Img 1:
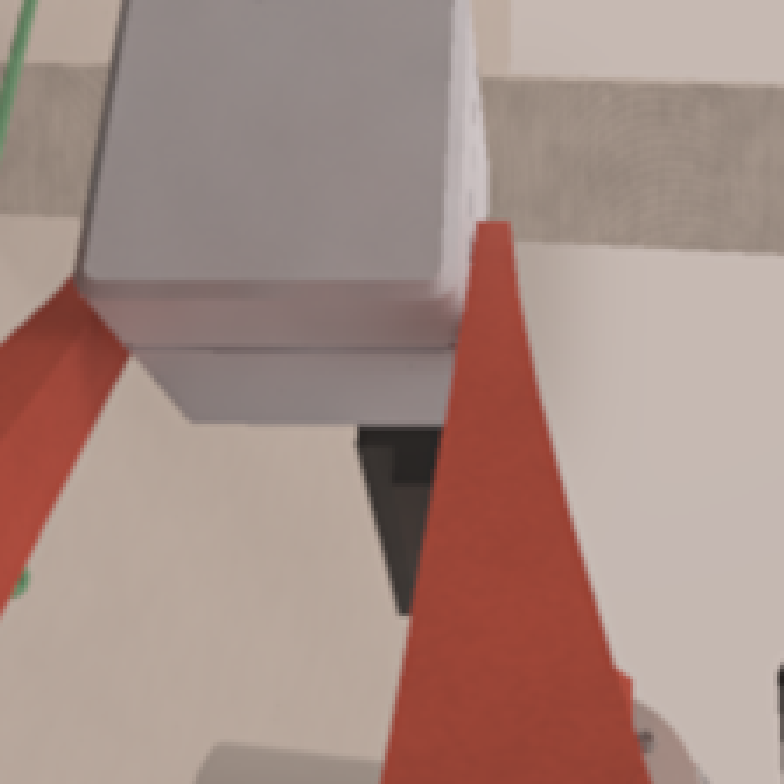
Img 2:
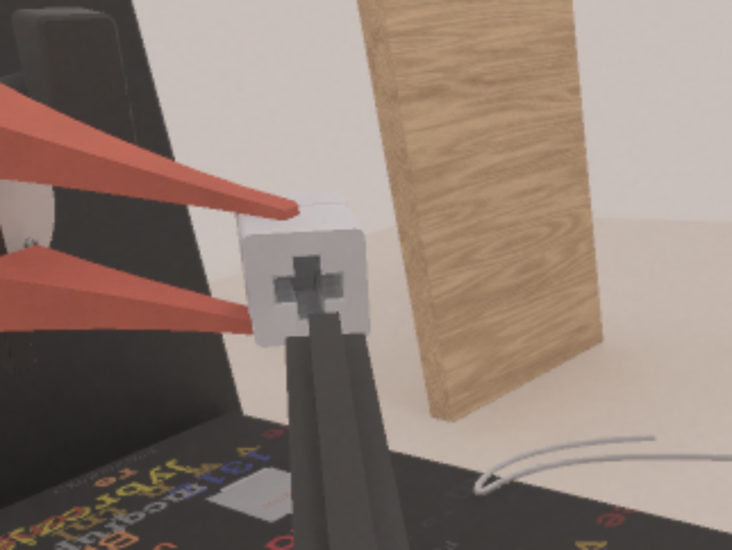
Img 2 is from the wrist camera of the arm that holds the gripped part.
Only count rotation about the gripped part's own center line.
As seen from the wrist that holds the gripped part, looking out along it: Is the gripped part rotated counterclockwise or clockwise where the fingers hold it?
clockwise
